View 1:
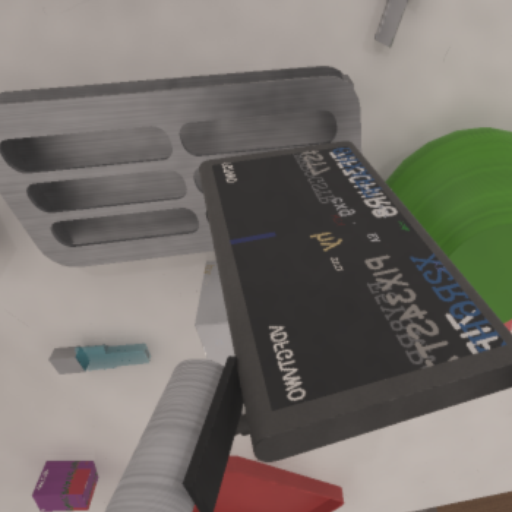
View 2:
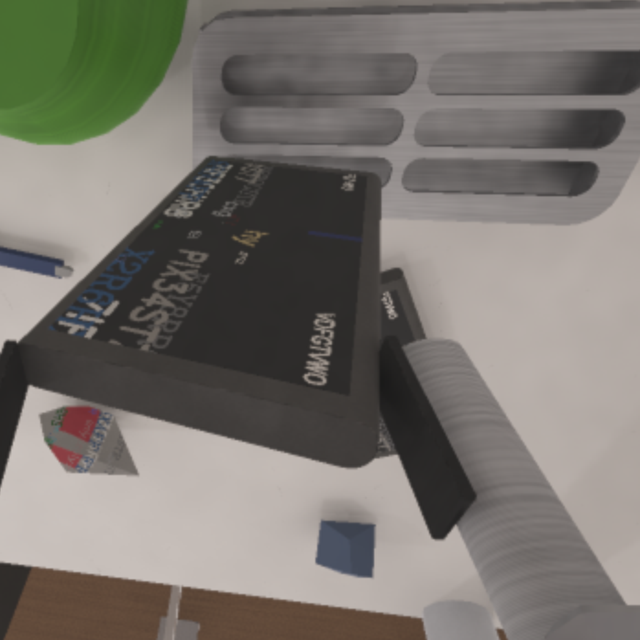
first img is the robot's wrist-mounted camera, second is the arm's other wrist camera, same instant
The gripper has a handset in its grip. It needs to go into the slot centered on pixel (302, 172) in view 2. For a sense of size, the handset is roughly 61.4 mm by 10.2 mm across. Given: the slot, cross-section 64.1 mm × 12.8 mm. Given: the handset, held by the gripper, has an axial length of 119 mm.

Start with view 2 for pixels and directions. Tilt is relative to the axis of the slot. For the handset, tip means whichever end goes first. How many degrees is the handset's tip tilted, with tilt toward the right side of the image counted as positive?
9°
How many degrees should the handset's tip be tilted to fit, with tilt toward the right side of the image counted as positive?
-9°
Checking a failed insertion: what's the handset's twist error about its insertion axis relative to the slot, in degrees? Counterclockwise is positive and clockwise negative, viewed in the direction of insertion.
-2°
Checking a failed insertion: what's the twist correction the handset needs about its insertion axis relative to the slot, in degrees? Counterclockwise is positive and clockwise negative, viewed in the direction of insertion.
2°
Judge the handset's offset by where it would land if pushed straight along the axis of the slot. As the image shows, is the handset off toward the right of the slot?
No
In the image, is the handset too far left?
Yes
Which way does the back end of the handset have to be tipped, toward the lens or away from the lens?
Away from the lens
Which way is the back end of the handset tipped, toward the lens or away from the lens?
Toward the lens
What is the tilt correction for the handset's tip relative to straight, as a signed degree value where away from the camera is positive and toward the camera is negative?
-6°
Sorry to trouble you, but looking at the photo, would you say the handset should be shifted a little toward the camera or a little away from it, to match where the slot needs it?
away
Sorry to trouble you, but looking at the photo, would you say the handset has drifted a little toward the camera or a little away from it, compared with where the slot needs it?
toward
